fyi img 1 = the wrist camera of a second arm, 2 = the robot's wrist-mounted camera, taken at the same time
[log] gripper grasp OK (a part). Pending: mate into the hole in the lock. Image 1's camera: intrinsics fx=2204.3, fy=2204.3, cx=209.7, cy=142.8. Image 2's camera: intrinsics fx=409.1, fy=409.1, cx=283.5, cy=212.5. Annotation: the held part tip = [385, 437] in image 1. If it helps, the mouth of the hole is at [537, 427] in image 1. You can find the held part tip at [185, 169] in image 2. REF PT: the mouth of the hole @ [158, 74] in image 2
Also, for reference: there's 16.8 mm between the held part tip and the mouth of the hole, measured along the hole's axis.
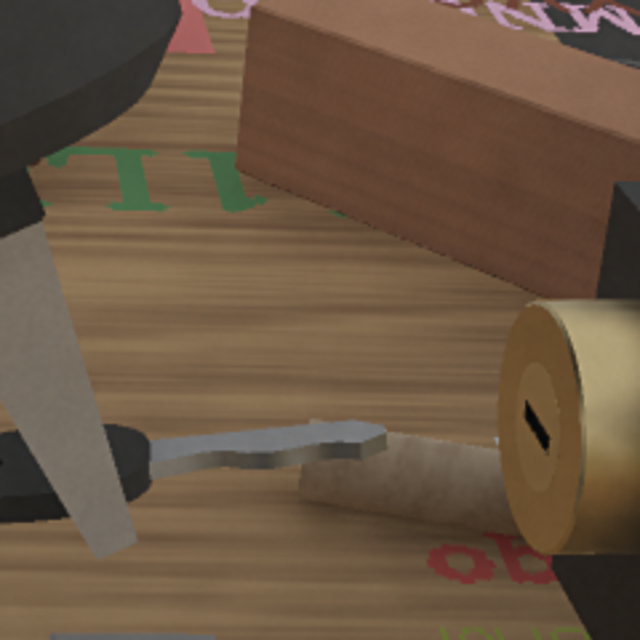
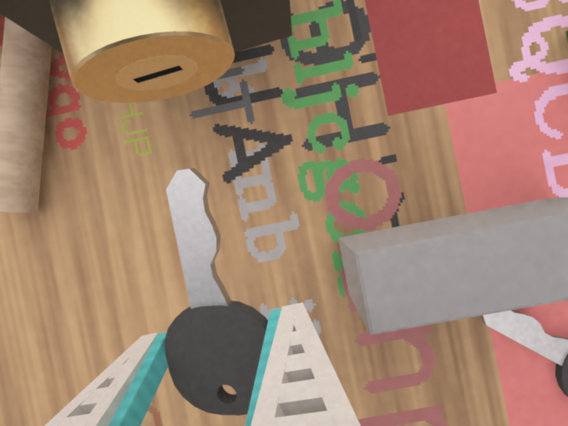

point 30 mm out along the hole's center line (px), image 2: [204, 242]
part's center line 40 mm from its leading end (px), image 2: [226, 376]
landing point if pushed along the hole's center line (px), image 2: [160, 75]

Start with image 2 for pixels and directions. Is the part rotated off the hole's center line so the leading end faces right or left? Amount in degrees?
right, 4 degrees
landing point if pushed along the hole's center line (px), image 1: [535, 434]
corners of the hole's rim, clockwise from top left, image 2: [132, 78], [179, 65], [183, 69], [137, 82]
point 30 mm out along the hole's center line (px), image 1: [266, 432]
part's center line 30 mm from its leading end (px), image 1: [105, 465]
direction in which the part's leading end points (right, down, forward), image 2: [-0.16, -0.97, -0.17]

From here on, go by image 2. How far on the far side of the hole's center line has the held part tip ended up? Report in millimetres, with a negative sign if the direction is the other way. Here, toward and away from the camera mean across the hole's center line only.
1

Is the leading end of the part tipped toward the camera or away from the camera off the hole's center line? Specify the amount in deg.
toward, 11 degrees

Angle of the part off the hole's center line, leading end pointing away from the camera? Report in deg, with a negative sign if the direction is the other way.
-11

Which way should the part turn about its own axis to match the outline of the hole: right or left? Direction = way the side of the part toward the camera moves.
right

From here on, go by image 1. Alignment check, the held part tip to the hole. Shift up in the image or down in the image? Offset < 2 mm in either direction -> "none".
none

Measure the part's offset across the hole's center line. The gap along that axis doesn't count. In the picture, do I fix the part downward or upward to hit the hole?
Fix it upward in the picture.
